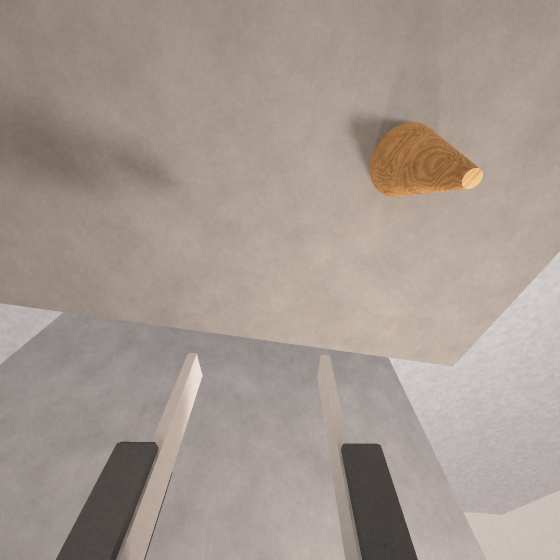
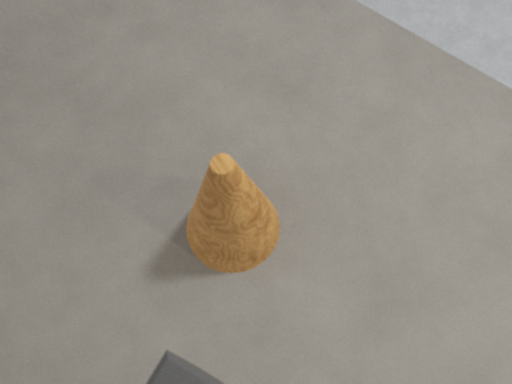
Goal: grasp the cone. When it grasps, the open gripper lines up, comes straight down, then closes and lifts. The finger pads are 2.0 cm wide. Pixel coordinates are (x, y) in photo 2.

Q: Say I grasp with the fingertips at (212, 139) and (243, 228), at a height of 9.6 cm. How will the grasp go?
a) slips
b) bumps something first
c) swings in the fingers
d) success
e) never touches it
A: d
